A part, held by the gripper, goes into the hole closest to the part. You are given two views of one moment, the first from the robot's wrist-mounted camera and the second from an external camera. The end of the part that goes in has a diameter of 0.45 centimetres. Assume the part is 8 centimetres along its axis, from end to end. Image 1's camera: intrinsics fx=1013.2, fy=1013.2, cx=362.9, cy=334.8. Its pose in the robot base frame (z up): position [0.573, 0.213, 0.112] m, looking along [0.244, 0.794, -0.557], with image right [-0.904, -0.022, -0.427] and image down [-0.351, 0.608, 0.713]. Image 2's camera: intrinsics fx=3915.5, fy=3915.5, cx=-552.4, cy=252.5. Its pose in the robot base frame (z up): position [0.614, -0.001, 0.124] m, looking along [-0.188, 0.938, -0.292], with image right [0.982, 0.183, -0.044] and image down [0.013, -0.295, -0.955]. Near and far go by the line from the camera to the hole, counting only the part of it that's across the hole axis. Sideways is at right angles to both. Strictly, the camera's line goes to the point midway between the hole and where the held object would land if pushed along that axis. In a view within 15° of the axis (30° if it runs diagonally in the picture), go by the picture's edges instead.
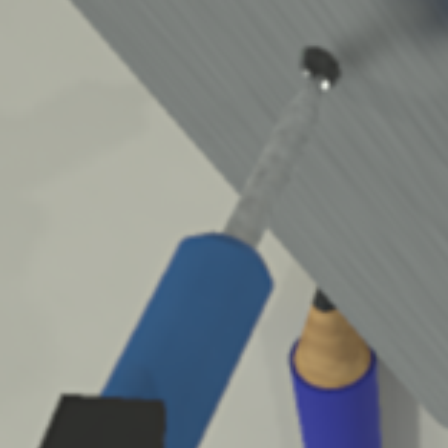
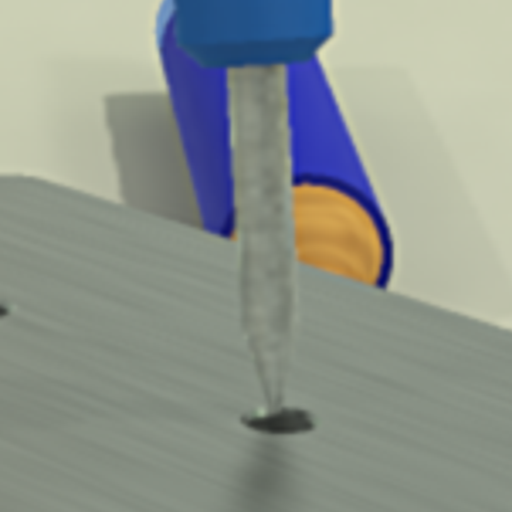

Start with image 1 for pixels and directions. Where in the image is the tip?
(321, 75)
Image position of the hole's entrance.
(319, 67)
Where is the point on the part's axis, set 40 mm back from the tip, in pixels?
(187, 344)
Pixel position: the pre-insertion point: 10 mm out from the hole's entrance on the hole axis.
(282, 113)
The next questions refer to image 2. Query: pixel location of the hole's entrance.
(280, 420)
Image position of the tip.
(275, 413)
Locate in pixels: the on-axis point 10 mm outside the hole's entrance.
(282, 298)
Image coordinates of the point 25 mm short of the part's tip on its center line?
(257, 95)
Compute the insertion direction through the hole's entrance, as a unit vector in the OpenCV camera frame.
[0.04, 0.96, 0.29]
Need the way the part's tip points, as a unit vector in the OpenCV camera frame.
[0.07, 1.00, 0.07]
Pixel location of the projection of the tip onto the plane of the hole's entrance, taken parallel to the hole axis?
(275, 415)
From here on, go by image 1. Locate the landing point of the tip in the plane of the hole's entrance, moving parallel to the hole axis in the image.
(322, 74)
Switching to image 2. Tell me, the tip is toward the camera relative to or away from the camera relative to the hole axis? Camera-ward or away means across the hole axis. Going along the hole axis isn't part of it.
Away
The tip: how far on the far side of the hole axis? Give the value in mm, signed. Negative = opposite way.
1.1
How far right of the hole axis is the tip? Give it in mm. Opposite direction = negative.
-0.4
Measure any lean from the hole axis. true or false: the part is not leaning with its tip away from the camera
true
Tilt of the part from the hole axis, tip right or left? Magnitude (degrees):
Right, 4°
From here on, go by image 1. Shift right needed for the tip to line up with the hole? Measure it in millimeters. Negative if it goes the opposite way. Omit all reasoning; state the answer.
-0.9
